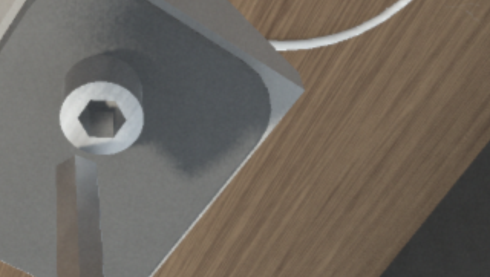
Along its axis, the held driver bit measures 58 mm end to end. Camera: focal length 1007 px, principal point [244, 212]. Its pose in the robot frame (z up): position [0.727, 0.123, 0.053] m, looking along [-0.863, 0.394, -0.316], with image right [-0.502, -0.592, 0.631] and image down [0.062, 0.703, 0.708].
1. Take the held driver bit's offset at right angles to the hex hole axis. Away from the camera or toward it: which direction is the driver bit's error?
Away from the camera.

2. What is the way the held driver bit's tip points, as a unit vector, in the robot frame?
[-0.65, 0.00, -0.76]

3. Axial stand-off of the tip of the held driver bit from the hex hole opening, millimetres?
1.8 mm

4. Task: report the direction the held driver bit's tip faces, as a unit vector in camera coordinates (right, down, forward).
[-0.16, -0.57, 0.80]

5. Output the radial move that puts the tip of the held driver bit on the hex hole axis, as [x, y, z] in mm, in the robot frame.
[1.1, -10.4, -1.0]

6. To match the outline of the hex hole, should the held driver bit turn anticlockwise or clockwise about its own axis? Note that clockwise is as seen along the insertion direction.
anticlockwise

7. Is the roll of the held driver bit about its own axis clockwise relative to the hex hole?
yes

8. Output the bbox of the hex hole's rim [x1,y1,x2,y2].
[78, 99, 125, 138]

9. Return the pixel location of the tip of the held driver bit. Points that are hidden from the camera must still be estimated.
[77, 172]

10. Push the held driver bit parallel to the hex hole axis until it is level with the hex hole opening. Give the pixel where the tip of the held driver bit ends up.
[77, 167]

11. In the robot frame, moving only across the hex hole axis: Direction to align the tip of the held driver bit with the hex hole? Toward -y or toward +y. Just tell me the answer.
-y

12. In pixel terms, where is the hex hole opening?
[101, 119]

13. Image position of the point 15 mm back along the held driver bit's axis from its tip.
[79, 222]
